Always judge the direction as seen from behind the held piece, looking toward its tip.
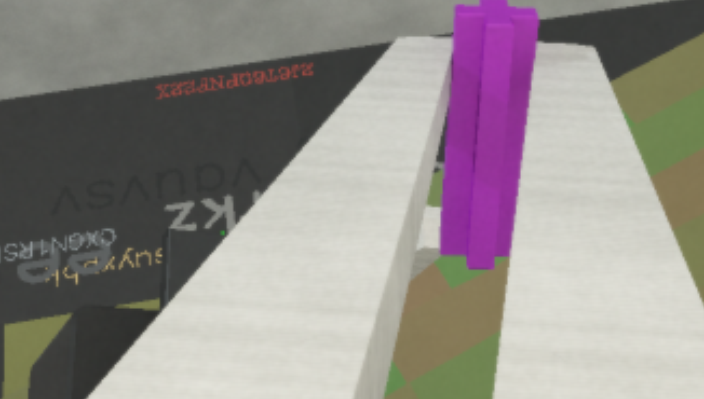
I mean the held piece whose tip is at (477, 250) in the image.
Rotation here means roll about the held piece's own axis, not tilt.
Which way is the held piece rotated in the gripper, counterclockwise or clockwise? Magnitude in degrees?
counterclockwise, 9°
